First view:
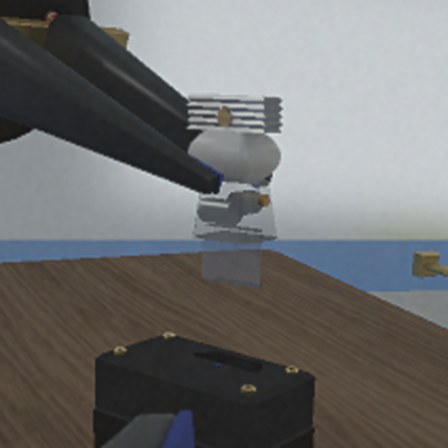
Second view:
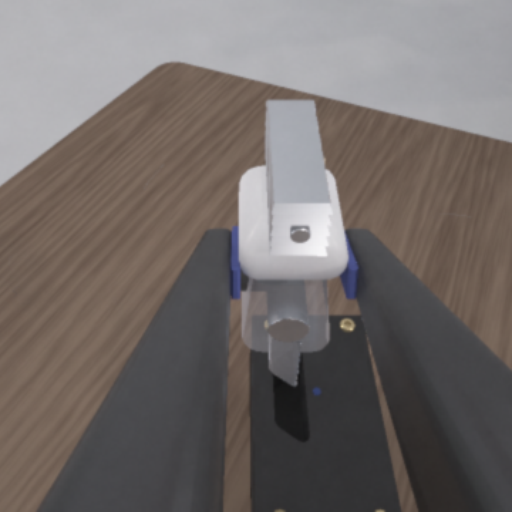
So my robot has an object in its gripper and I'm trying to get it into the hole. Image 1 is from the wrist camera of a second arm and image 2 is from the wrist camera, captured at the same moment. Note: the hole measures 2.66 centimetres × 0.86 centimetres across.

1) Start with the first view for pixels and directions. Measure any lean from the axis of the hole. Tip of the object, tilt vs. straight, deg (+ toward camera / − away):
1.8°
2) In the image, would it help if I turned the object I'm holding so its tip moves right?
No
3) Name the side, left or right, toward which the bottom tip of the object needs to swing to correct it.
left
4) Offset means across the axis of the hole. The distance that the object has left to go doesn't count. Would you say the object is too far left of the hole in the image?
No
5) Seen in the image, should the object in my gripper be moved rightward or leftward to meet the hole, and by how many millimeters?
Leftward, 1 mm
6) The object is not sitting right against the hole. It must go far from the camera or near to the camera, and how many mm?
Near to the camera, by 4 mm.
